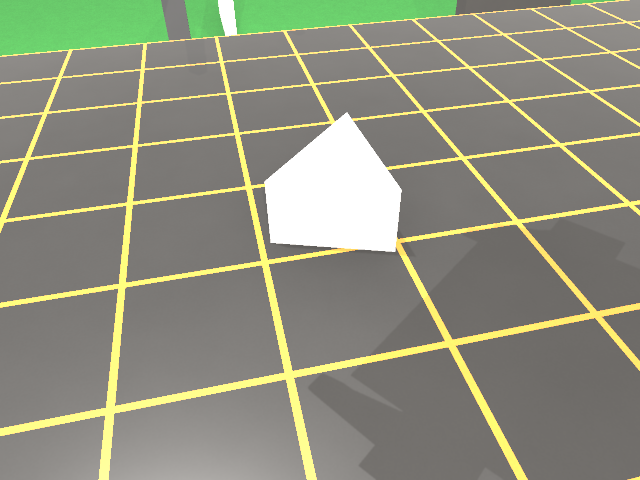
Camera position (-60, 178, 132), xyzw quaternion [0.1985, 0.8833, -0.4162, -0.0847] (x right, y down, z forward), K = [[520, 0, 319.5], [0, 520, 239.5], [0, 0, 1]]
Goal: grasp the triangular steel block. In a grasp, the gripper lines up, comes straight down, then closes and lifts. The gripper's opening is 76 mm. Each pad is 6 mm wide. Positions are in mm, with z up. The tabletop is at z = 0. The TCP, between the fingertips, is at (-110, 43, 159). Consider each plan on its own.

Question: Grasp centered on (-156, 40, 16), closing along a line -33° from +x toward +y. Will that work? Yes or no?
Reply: No

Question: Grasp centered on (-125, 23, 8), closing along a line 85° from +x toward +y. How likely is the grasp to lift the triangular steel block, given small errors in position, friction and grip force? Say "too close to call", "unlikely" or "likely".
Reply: too close to call

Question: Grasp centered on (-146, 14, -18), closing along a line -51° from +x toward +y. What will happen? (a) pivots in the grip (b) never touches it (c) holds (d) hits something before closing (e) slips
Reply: d

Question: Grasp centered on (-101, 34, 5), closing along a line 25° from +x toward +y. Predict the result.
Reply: A finger hits the triangular steel block on the way in.
